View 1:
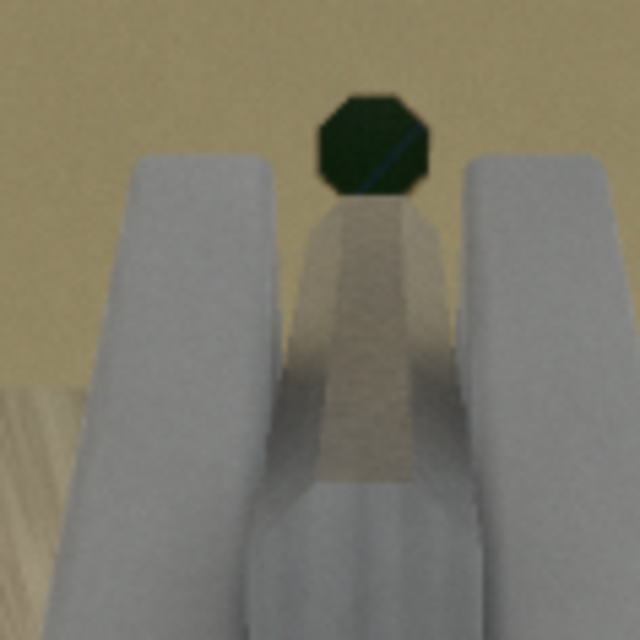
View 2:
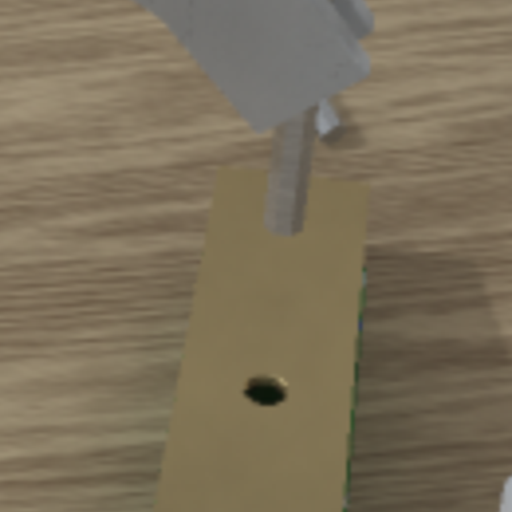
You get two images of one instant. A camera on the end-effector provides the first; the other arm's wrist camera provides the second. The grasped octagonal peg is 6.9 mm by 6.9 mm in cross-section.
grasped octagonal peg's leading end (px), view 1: [373, 257]
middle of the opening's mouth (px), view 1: [372, 151]
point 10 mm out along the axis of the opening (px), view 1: [372, 172]
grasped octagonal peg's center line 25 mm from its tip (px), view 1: [371, 363]
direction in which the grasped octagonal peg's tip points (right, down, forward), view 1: [0.01, -0.16, 0.99]
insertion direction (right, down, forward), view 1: [0.00, -0.16, 0.99]
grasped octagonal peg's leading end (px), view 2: [283, 223]
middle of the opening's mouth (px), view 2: [265, 389]
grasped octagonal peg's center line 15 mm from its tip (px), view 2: [292, 151]
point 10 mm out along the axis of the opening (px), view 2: [270, 351]
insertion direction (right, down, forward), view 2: [-0.07, 0.66, 0.75]
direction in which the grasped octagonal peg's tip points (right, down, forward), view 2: [-0.07, 0.66, 0.75]
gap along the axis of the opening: 40.4 mm
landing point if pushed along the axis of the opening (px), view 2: [264, 389]
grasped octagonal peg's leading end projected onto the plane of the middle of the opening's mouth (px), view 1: [372, 154]
